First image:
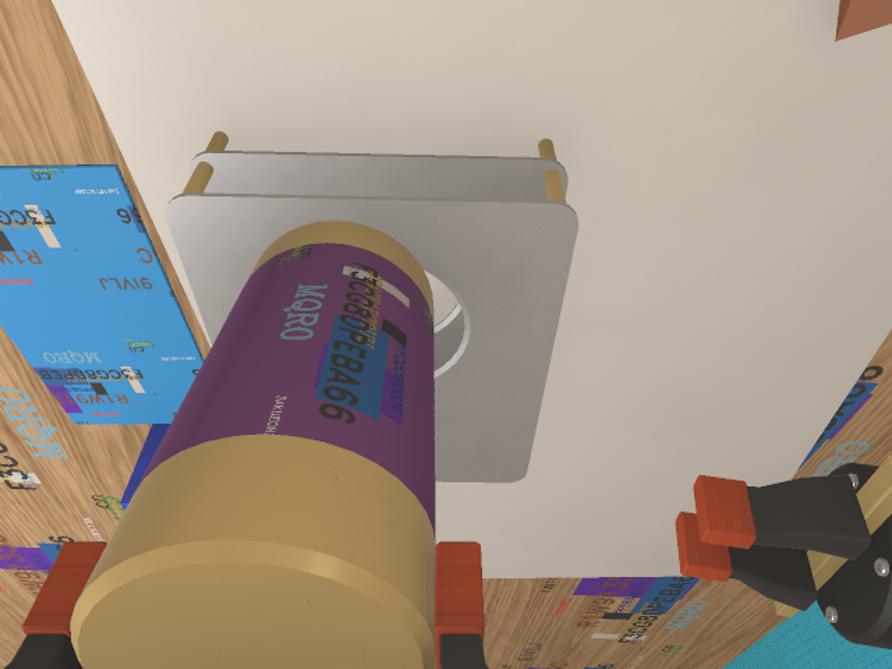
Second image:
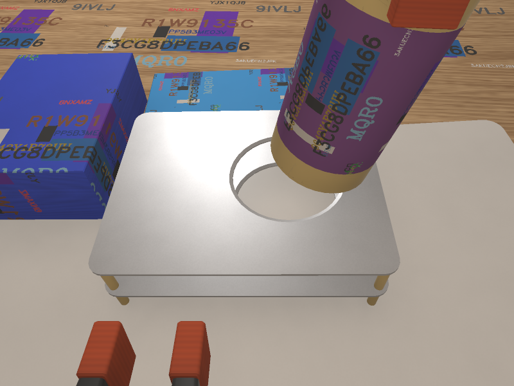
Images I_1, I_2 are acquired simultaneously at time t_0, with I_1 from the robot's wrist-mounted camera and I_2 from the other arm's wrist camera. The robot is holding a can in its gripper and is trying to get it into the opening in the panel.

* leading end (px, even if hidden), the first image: [342, 303]
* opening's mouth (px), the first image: [374, 328]
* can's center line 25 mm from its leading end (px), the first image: [332, 348]
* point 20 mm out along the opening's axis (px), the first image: [368, 373]
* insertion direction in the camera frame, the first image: [0.01, -0.72, 0.70]
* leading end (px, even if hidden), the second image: [318, 155]
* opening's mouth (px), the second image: [286, 174]
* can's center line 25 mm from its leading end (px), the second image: [334, 122]
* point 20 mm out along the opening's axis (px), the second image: [287, 149]
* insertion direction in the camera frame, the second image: [0.03, 0.63, 0.77]
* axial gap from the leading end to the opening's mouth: 6.9 mm
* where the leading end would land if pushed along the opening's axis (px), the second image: [317, 164]
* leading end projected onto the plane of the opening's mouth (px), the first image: [345, 288]
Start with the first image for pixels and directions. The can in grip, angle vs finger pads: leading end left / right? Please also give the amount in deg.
left, 1°
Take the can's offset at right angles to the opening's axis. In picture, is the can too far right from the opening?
No
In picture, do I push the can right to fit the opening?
Yes
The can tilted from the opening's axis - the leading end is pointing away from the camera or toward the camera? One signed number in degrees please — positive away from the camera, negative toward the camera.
13
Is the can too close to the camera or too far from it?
Too close
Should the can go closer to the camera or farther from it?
Farther
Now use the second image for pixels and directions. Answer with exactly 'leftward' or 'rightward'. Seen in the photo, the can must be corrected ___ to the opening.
leftward
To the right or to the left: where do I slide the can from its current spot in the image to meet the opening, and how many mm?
To the left, 16.8 mm
